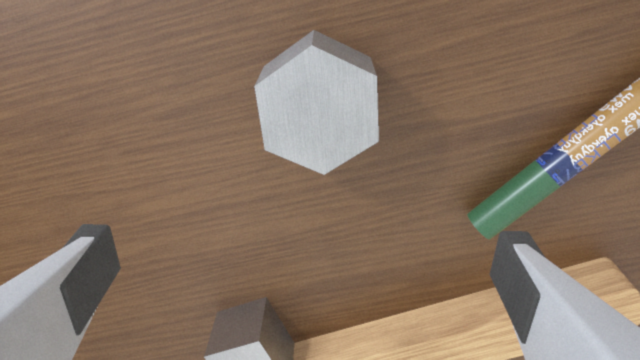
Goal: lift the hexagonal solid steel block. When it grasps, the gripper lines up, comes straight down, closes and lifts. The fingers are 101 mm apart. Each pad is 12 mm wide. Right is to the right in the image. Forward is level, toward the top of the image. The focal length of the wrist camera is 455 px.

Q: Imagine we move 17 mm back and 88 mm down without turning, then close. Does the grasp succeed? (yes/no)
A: no

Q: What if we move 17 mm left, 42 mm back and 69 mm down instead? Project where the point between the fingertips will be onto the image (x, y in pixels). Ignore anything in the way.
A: [274, 230]

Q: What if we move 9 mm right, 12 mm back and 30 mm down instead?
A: [335, 226]

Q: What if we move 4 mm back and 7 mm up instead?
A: [303, 278]

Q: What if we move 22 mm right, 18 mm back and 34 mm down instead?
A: [371, 231]

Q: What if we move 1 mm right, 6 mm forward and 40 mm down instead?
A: [313, 162]

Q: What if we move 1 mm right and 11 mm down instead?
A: [310, 226]

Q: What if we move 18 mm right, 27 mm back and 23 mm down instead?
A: [362, 272]
